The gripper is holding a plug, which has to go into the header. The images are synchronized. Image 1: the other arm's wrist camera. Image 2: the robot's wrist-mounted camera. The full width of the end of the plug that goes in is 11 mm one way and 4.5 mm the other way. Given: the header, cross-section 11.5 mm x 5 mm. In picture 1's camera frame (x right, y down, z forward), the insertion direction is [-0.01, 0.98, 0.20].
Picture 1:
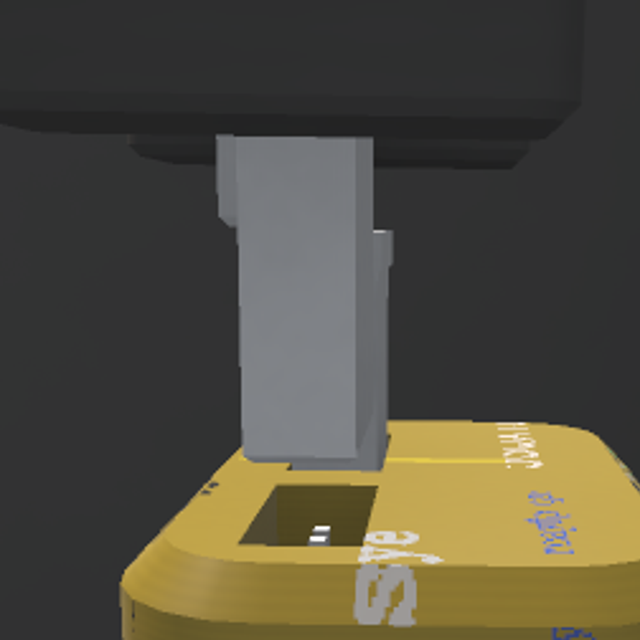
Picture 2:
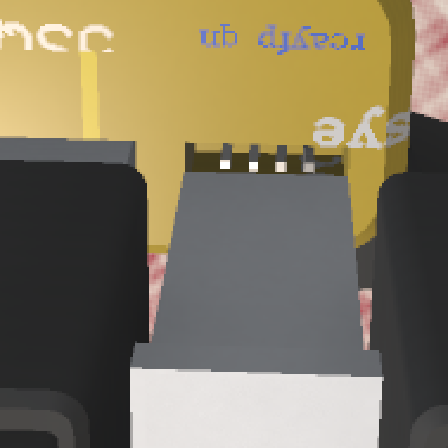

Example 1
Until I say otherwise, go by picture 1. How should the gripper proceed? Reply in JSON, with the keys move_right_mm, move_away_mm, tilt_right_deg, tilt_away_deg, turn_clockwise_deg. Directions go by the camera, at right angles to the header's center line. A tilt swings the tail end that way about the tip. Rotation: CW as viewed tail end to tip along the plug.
{"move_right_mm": 0.0, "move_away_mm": 0.0, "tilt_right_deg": 0, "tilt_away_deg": 0, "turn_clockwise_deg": 0}

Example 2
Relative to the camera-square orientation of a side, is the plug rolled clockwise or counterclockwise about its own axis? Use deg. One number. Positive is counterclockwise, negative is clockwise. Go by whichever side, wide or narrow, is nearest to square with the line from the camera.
-6
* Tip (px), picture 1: x=314, y=439
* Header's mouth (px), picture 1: x=315, y=512
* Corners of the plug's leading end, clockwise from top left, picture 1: x=280, y=419, x=372, y=420, x=356, y=465, x=242, y=463
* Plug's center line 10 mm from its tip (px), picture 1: x=312, y=209
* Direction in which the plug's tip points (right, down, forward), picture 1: [-0.01, 0.98, 0.20]
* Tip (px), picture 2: x=265, y=201
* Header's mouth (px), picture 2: x=266, y=176
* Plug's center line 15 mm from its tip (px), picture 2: x=258, y=343
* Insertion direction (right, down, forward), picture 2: [0.03, -0.32, 0.95]
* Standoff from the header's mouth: 3.3 mm
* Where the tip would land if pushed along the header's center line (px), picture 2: x=266, y=176
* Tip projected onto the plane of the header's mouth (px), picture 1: x=315, y=512

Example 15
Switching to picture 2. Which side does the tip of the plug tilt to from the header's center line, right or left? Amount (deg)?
0°
